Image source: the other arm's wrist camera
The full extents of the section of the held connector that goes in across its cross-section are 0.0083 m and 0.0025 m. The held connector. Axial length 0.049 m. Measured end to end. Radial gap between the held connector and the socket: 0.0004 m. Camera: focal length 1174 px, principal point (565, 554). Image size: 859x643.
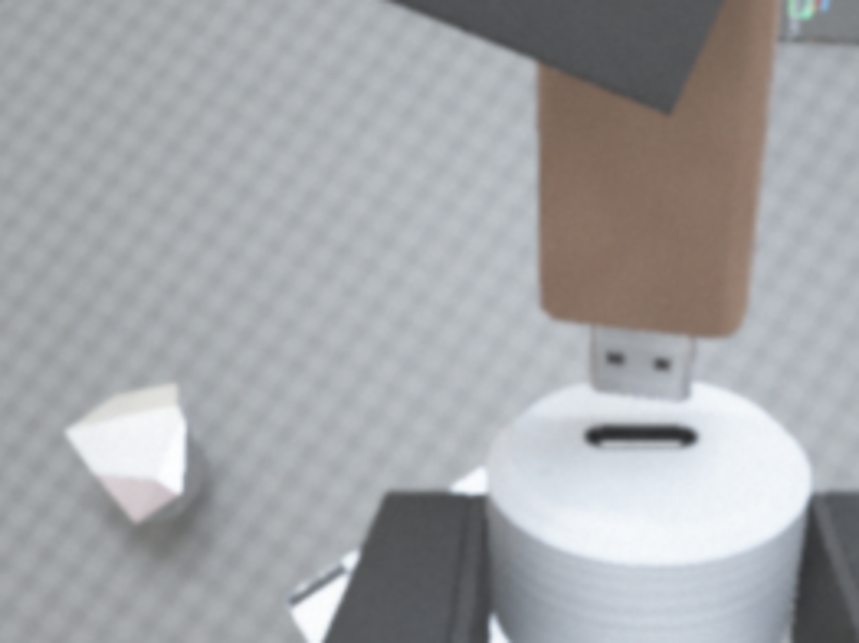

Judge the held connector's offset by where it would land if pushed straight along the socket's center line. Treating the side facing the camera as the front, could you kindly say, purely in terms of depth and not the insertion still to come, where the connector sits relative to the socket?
In front of it

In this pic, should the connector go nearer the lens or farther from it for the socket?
Farther

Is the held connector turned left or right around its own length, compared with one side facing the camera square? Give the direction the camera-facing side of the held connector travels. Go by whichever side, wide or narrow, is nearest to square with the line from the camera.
Left

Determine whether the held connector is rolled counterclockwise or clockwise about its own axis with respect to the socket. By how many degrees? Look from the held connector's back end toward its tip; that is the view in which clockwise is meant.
Clockwise, 14°

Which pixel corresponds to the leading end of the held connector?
(640, 392)

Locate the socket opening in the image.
(641, 436)

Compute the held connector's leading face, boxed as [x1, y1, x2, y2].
[588, 380, 692, 404]

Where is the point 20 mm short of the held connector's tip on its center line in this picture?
(652, 134)

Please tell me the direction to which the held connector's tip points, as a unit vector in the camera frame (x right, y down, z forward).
[0.00, 0.80, 0.60]

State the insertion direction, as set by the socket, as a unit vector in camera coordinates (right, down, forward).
[0.00, 0.80, 0.61]

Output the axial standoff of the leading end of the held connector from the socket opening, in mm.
6 mm

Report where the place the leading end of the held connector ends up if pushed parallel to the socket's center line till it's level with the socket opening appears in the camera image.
(637, 453)
